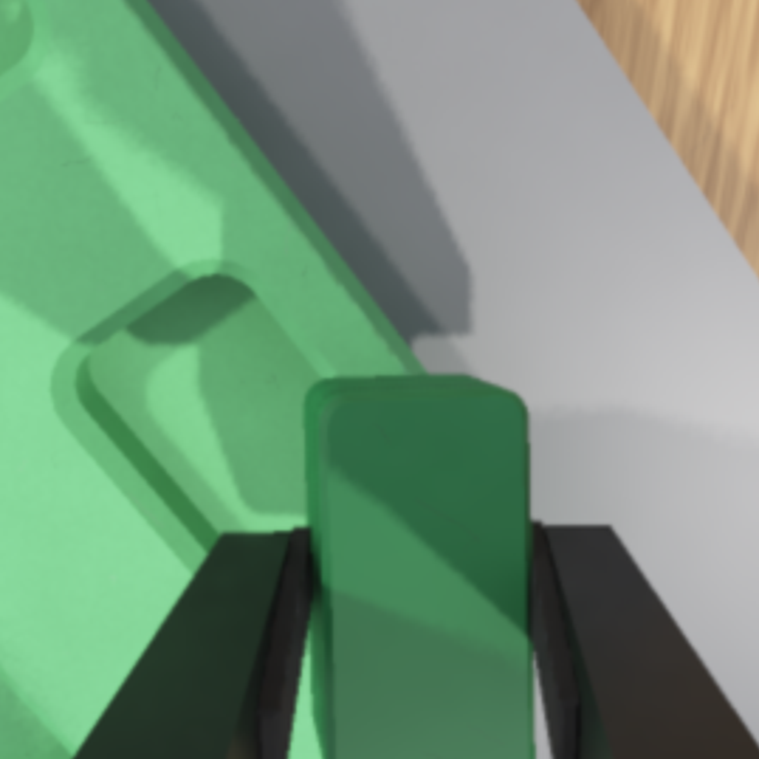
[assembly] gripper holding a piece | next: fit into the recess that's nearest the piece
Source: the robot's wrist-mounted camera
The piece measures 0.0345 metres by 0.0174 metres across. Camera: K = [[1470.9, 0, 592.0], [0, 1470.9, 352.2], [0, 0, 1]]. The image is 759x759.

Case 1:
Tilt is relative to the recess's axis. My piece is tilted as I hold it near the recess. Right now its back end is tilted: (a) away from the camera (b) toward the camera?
b

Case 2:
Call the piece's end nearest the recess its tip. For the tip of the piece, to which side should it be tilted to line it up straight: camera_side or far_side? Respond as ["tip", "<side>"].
["tip", "camera_side"]

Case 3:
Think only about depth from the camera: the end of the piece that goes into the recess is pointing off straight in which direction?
Away from the camera

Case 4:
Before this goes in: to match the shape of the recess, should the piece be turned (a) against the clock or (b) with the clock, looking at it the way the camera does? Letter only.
a

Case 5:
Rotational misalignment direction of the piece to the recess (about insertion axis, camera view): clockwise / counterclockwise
clockwise

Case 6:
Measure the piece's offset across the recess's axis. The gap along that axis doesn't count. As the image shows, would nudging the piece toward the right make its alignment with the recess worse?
Yes

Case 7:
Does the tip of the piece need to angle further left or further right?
Further right

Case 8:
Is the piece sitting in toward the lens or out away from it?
out

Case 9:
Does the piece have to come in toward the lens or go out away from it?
in

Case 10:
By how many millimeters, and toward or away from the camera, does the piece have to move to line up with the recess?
1.1 mm toward the camera.
